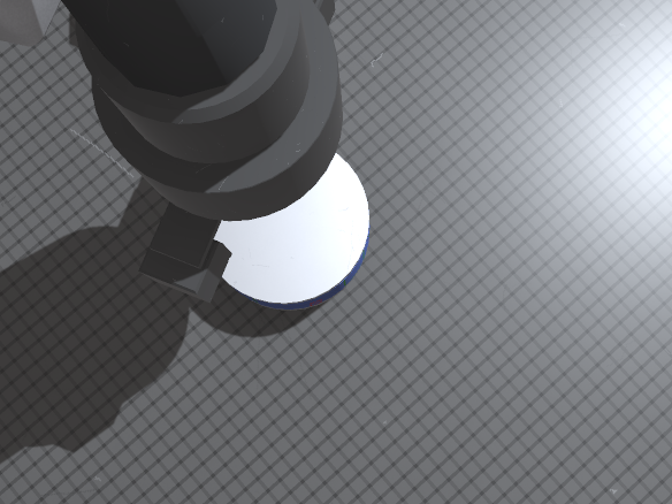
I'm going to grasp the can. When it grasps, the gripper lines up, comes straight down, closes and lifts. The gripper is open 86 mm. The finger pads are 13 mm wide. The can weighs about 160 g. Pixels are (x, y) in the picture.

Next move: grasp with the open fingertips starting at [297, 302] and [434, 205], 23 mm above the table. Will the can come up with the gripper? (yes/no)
no
